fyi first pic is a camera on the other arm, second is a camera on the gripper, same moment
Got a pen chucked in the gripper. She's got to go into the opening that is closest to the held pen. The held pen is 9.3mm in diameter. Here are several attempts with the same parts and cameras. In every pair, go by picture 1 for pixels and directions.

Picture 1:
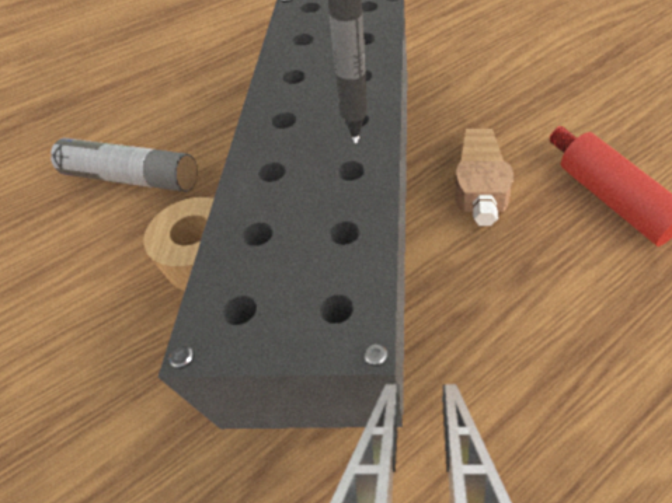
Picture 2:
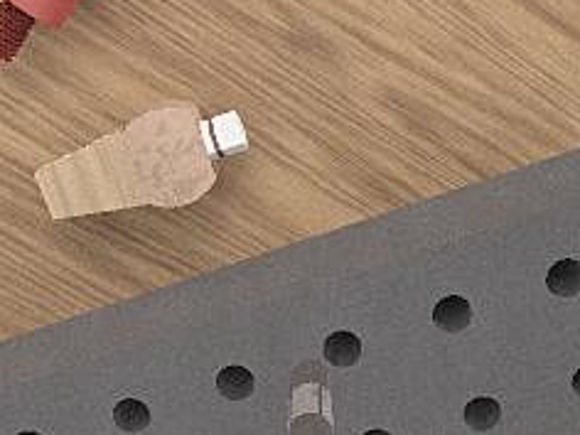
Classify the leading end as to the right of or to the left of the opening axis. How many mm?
3.4 mm right

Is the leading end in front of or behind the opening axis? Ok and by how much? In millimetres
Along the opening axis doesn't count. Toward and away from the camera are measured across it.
7.4 mm behind

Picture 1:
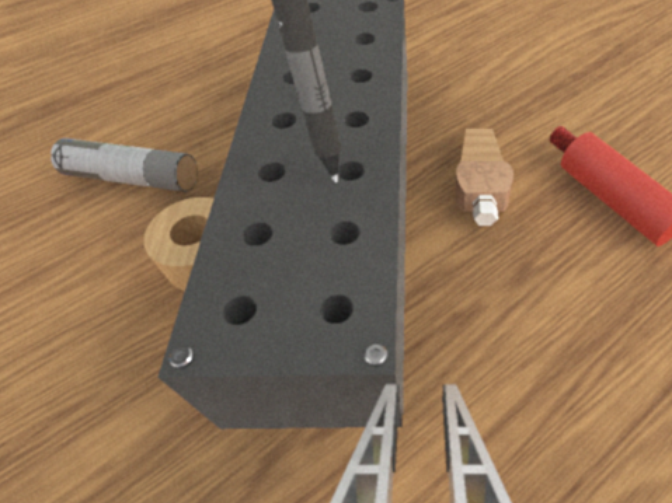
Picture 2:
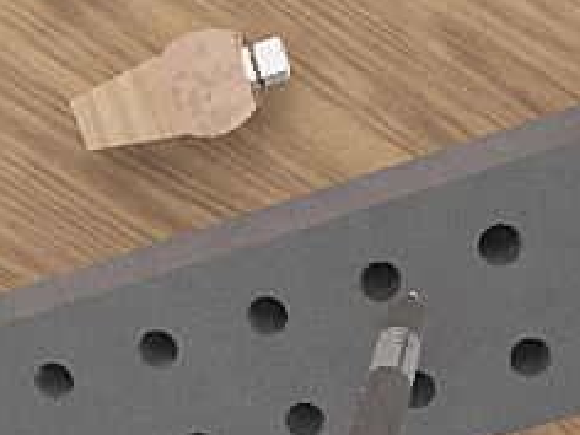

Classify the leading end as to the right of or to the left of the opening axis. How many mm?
6.2 mm left

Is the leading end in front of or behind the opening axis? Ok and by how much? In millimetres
5.1 mm in front

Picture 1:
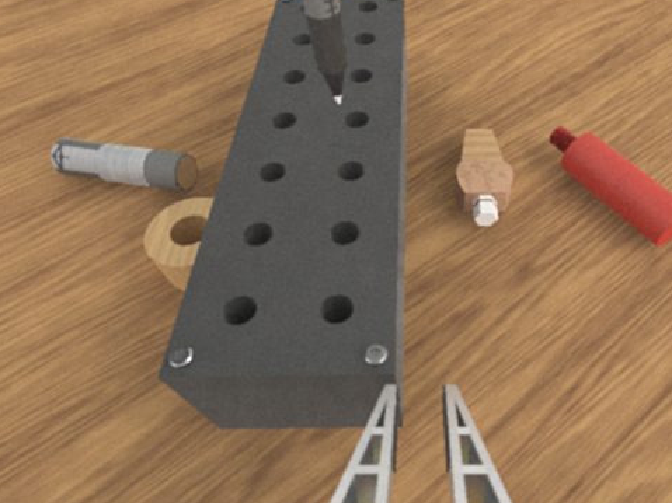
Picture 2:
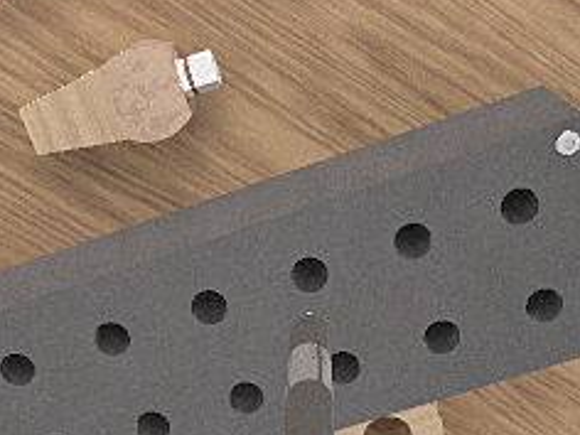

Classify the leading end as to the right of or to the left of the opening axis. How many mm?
0.0 mm

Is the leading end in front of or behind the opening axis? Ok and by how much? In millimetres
0.0 mm

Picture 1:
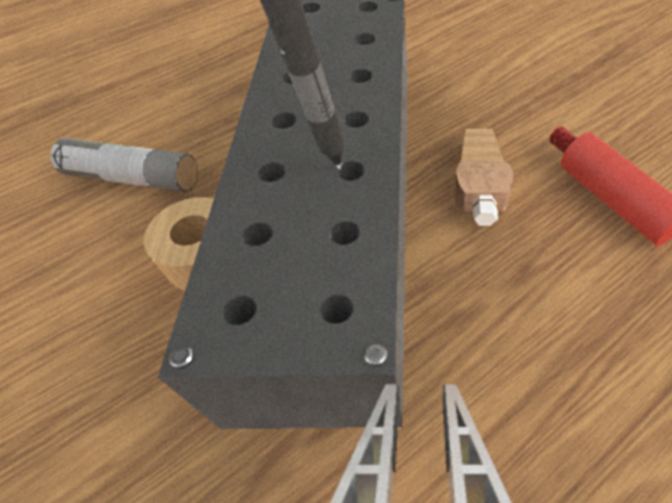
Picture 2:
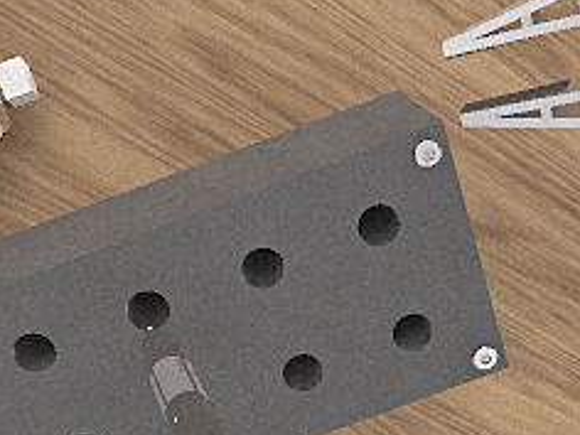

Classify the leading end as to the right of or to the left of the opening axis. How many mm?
3.9 mm left

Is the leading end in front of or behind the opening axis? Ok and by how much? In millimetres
2.2 mm behind

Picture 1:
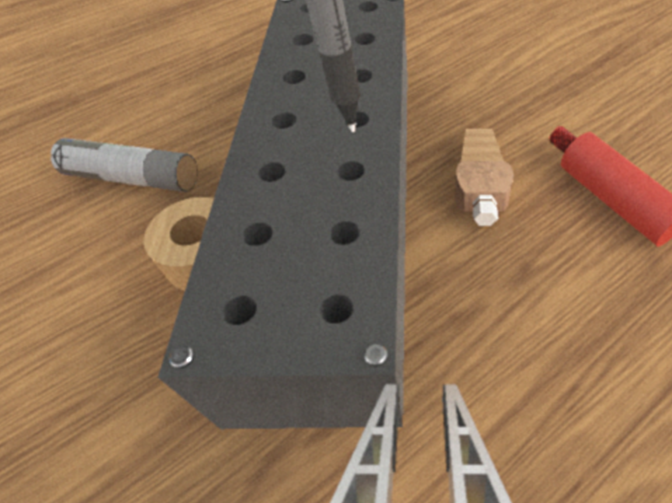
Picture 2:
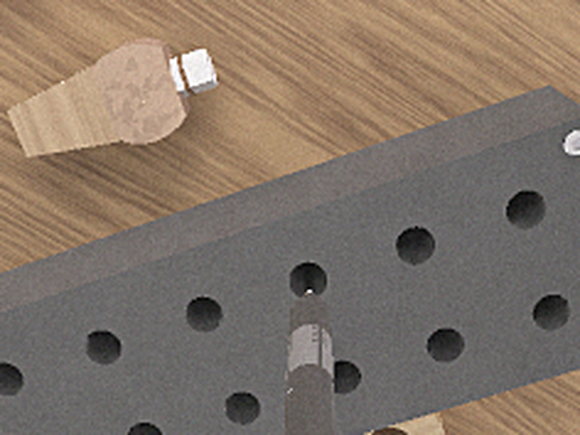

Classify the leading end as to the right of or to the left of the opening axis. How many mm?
3.0 mm right

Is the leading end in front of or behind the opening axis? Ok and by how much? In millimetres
2.3 mm in front

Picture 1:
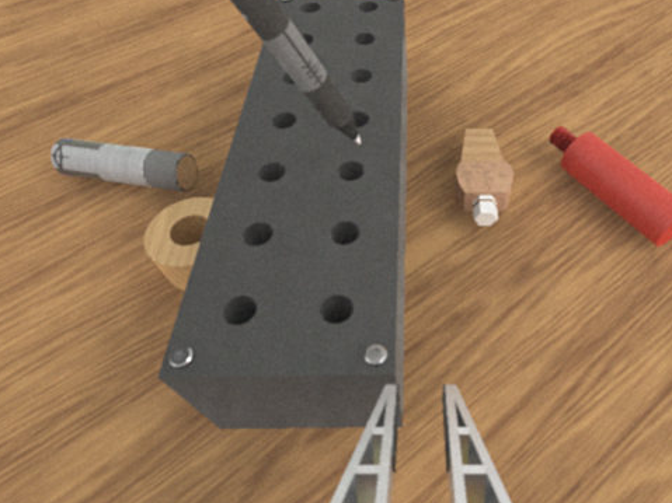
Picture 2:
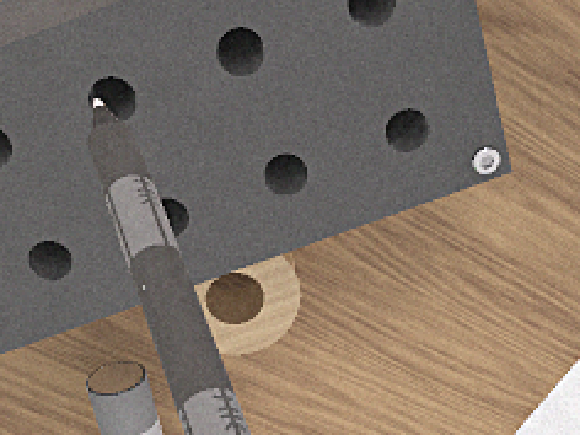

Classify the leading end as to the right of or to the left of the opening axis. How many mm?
4.6 mm right

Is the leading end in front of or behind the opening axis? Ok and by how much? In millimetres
0.0 mm
